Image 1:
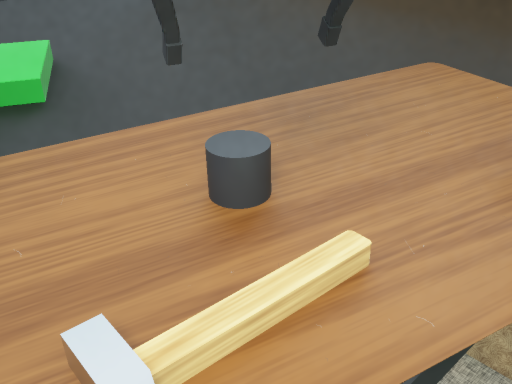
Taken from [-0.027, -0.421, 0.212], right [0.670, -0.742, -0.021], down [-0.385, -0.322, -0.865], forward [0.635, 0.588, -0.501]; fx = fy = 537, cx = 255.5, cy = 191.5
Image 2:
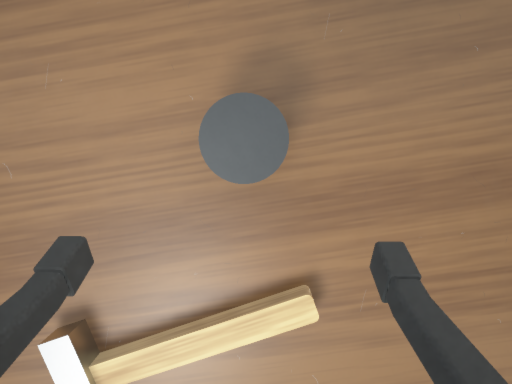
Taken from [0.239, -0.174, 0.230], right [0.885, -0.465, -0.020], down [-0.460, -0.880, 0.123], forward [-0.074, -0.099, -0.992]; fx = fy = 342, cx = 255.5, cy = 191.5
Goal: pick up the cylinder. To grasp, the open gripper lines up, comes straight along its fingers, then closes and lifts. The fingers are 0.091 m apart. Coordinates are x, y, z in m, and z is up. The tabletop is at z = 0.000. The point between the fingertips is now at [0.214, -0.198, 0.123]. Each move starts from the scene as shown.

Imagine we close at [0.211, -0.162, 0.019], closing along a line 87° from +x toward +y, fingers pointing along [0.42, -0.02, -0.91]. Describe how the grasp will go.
It slips out as the fingers close.

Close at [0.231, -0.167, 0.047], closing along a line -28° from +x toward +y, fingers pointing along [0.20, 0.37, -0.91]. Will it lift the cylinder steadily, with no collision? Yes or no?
No

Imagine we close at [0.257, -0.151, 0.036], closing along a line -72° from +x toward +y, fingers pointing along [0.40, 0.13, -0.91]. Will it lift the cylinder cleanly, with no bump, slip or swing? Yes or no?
No

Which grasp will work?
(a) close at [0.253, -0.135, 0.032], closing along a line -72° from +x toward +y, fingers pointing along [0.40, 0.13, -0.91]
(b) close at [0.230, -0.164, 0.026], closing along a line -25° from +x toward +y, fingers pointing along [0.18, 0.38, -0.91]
(b)

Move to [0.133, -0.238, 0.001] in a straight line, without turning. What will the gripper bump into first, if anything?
The hammer

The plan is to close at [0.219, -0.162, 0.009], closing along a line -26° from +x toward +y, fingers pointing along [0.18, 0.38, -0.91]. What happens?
It's held firmly, and lifts cleanly.
